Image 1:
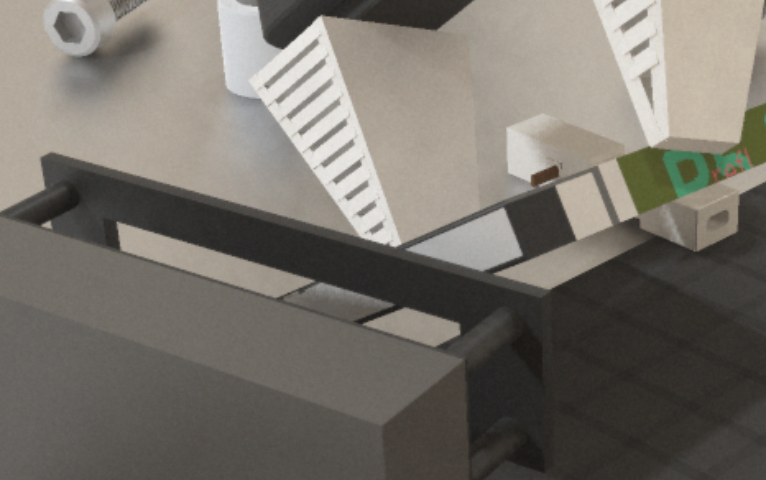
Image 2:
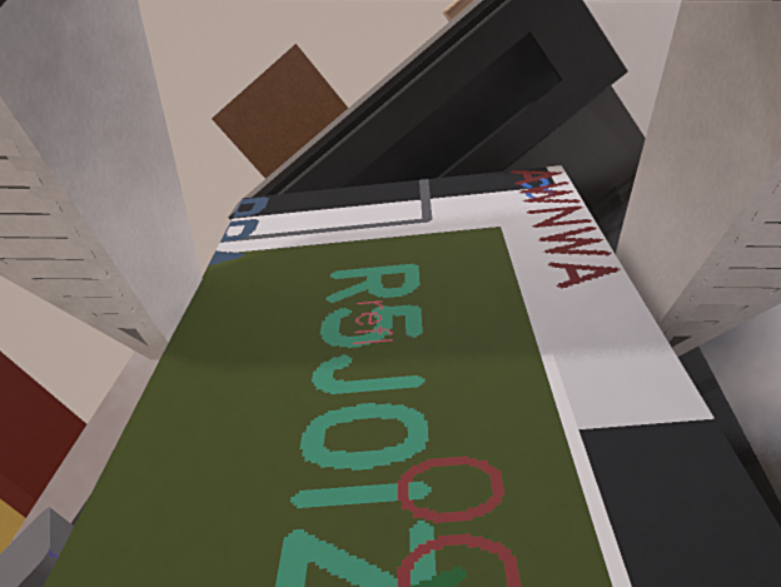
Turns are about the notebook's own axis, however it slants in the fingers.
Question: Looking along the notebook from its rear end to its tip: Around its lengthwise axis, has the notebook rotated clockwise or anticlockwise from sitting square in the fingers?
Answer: anticlockwise
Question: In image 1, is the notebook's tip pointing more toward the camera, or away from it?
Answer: toward
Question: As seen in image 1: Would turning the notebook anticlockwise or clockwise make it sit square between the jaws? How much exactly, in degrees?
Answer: 7 degrees anticlockwise
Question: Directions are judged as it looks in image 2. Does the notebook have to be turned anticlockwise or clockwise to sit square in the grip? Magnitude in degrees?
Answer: 7 degrees clockwise
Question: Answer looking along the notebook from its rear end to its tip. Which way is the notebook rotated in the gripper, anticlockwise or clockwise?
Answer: anticlockwise
